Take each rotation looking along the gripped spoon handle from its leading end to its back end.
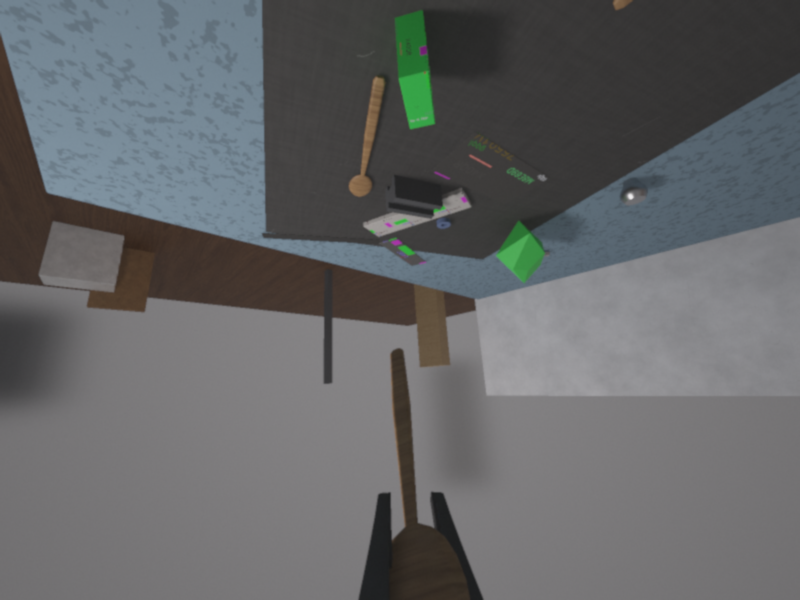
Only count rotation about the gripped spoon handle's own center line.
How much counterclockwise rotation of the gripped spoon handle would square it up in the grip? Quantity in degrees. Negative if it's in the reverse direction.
+26
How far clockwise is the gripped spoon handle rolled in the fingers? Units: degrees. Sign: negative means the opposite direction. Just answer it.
+26
